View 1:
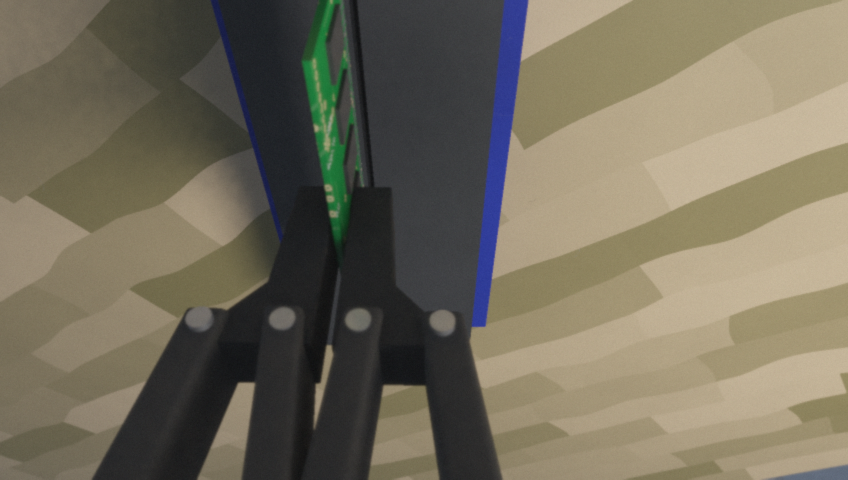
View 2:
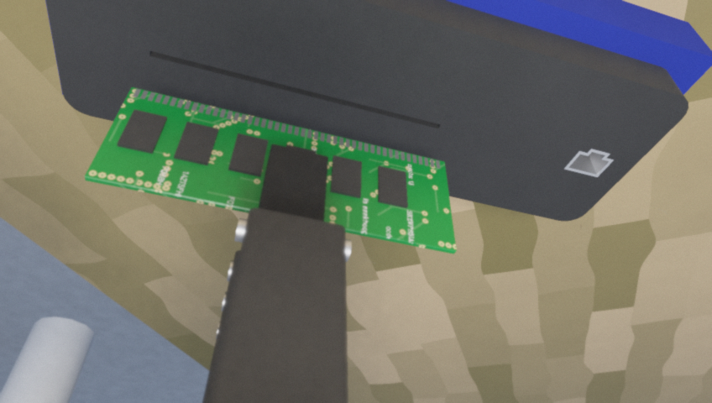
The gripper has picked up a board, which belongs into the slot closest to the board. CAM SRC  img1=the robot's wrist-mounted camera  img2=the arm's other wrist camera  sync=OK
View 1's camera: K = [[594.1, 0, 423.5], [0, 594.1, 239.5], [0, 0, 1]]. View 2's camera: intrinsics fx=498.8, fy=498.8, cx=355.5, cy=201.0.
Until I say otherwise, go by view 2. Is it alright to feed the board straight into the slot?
Yes. It's lined up and straight, so push it straight in.
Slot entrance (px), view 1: (363, 108)
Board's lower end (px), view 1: (356, 151)
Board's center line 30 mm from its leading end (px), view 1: (343, 239)
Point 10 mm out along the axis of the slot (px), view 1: (360, 131)
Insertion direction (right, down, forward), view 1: [0.02, -0.75, 0.66]
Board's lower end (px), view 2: (297, 128)
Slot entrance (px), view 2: (303, 92)
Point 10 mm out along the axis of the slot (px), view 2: (300, 111)
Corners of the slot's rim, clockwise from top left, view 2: (157, 52), (435, 123), (432, 127), (157, 58)
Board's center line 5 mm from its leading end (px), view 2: (296, 139)
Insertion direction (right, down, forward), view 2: [0.02, -0.75, 0.66]
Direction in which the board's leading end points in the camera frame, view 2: [0.02, -0.75, 0.66]
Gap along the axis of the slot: 18.0 mm
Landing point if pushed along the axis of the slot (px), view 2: (303, 92)
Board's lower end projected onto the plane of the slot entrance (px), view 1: (363, 108)
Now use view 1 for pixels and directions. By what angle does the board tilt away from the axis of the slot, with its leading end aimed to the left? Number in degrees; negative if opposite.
0
